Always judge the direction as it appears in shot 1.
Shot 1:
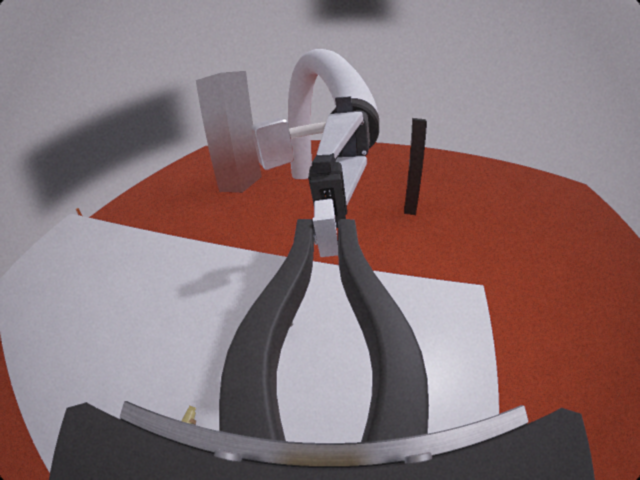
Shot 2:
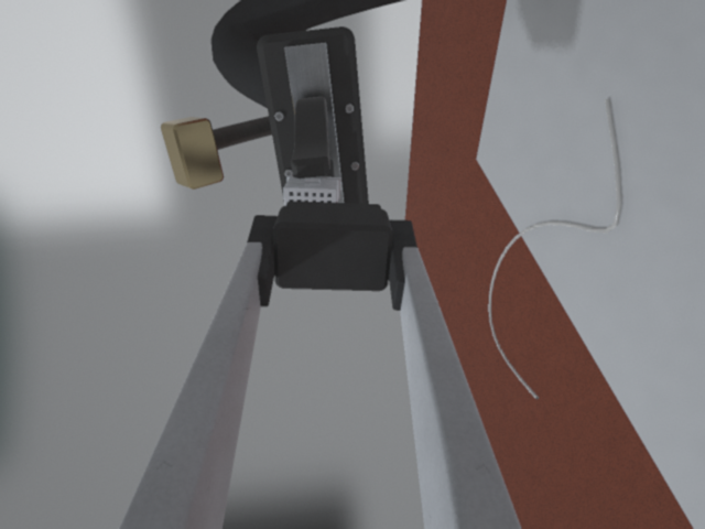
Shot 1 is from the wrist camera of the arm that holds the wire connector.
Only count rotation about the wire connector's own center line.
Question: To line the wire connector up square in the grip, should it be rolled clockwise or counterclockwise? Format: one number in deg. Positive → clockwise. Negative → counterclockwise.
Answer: 7
